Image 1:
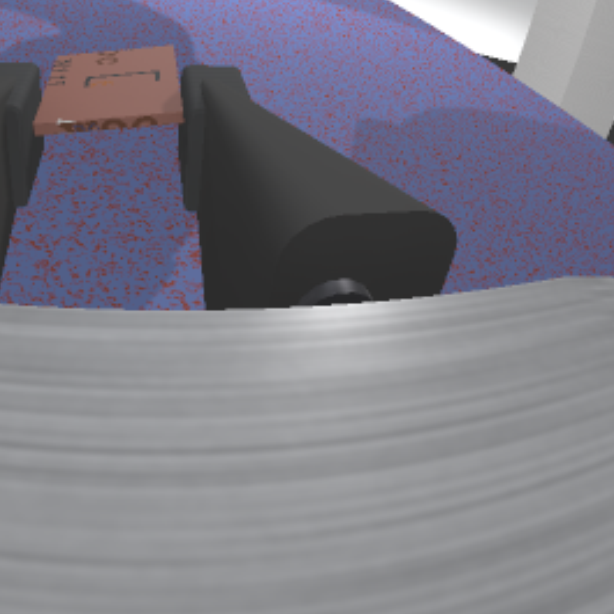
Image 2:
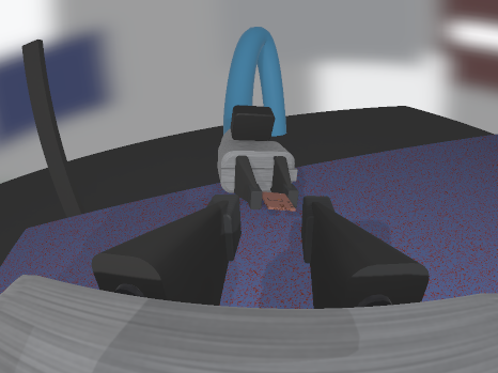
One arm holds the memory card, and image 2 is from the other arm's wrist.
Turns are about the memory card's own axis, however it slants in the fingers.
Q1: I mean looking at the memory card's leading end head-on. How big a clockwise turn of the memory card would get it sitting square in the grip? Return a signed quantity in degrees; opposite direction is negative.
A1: -7

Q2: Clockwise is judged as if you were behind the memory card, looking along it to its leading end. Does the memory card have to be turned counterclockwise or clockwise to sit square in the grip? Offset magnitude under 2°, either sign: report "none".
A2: clockwise
